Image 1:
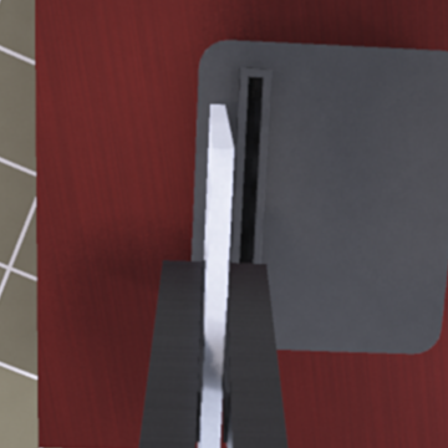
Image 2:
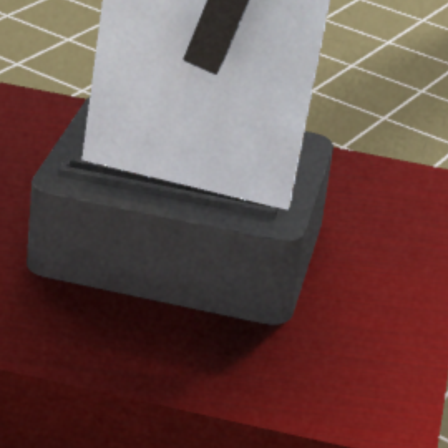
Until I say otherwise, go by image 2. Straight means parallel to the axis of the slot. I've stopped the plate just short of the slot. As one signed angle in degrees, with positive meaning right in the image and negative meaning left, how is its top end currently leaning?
3°
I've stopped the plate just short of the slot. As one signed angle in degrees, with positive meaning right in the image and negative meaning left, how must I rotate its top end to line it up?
-3°
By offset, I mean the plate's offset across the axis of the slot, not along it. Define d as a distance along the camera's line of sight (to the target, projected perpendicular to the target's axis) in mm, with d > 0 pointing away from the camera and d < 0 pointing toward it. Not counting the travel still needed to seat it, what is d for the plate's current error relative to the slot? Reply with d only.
-10.1
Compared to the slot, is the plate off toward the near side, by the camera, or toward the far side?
Toward the near side, 10.1 mm.
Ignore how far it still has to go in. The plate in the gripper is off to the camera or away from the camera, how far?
To the camera, 10.1 mm.
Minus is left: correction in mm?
-4.6 mm
